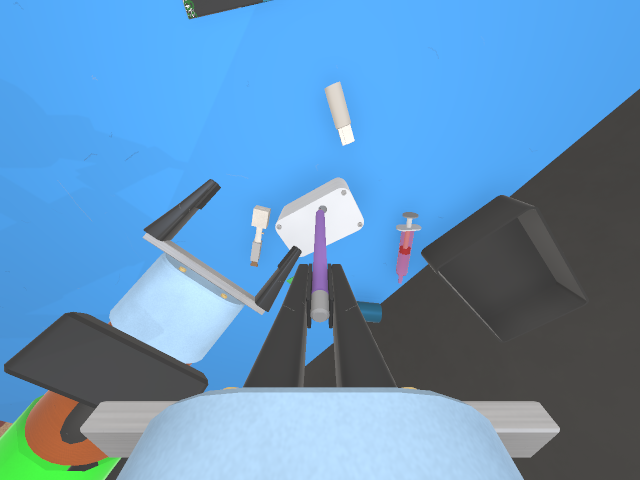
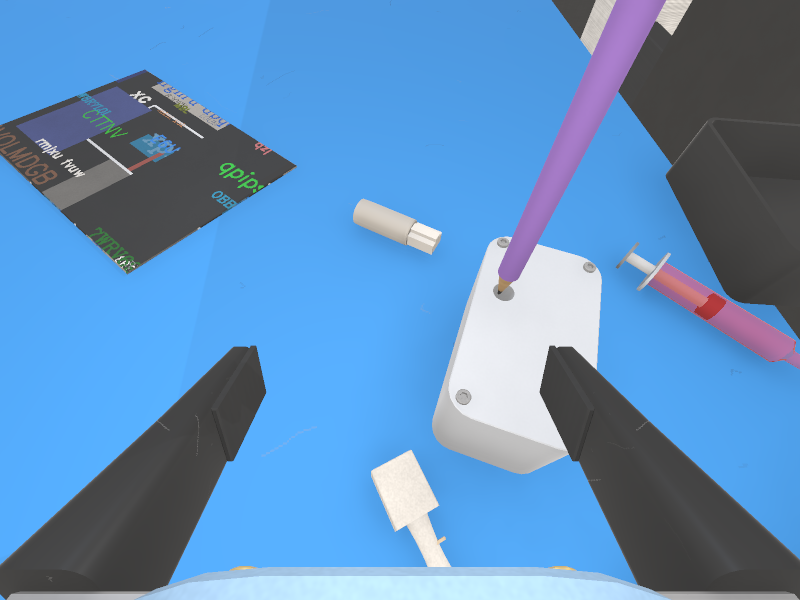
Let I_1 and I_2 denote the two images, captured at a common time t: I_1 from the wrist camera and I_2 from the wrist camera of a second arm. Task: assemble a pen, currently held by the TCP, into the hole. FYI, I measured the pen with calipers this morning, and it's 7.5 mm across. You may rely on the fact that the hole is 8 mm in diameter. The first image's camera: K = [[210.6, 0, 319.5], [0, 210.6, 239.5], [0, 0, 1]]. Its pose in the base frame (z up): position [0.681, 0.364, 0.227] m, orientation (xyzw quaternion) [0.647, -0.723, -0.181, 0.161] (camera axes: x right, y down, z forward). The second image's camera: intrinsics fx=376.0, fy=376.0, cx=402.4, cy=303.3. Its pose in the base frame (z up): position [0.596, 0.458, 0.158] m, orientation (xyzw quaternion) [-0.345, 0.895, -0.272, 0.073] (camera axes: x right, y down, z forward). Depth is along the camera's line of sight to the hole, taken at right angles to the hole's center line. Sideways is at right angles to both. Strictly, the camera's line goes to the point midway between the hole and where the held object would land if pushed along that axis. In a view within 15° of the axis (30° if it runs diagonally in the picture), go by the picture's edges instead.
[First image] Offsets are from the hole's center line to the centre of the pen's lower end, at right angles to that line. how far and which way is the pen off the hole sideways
2.2 mm left
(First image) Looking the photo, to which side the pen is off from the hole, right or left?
Left
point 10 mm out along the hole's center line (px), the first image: (322, 213)
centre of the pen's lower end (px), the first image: (320, 208)
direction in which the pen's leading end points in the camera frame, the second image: [-0.06, 0.54, 0.84]
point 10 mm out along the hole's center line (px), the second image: (511, 276)
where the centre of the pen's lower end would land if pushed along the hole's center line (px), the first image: (320, 208)
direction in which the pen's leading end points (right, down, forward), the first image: [0.00, -0.47, 0.88]
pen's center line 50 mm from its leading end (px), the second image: (550, 186)
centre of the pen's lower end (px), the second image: (498, 293)
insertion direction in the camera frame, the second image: [-0.06, 0.54, 0.84]
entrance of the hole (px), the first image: (322, 209)
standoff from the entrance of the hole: 0.1 mm
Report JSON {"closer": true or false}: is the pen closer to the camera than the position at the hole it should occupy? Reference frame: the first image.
{"closer": true}
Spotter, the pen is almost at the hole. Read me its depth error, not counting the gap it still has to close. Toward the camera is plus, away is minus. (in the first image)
+0.8 mm
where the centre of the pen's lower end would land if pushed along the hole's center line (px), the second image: (498, 294)
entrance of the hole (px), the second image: (503, 292)
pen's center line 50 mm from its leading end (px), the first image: (320, 232)
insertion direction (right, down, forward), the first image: [0.00, -0.47, 0.88]
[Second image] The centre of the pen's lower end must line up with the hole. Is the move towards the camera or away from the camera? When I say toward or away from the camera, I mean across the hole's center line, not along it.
away
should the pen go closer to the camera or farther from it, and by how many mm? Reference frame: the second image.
farther from the camera, 1.8 mm
